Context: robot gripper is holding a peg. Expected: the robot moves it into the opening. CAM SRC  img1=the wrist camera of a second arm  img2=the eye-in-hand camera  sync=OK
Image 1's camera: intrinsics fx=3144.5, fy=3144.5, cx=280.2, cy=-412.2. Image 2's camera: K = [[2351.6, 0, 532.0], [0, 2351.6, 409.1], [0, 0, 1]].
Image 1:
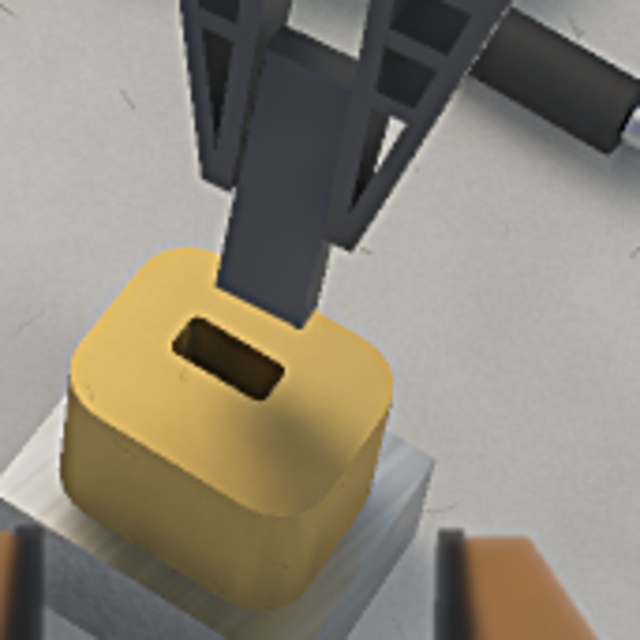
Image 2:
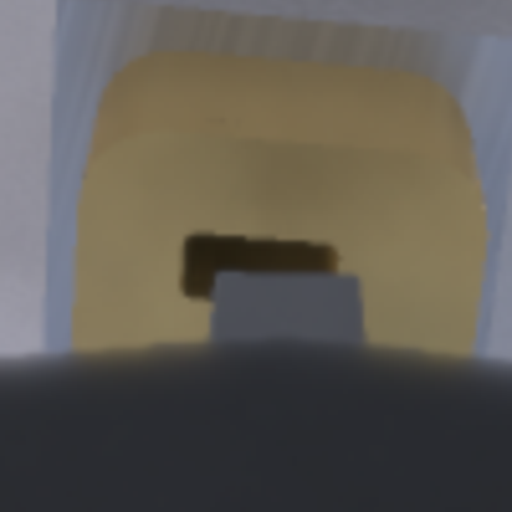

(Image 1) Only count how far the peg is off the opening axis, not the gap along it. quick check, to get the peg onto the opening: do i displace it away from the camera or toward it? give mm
toward the camera, 1.5 mm
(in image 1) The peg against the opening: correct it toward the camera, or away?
toward the camera
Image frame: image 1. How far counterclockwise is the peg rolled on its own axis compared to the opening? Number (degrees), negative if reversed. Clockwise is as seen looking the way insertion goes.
4
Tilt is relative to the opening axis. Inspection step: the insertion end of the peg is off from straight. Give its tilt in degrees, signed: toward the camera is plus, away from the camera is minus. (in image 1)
6°
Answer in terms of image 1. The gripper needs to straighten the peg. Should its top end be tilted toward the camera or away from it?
toward
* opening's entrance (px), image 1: (228, 358)
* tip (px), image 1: (265, 295)
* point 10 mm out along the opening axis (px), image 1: (237, 305)
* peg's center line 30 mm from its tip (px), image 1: (311, 99)
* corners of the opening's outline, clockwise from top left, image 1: (195, 312), (289, 368), (261, 405), (167, 348)
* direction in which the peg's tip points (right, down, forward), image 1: [-0.15, 0.79, 0.59]
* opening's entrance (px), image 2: (259, 271)
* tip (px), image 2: (287, 300)
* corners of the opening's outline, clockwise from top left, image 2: (183, 231), (340, 244), (334, 310), (178, 298)
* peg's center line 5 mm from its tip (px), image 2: (287, 322)
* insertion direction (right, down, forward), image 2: [-0.09, -0.45, 0.89]
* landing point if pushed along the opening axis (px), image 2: (287, 244)
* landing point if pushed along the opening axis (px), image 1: (255, 352)
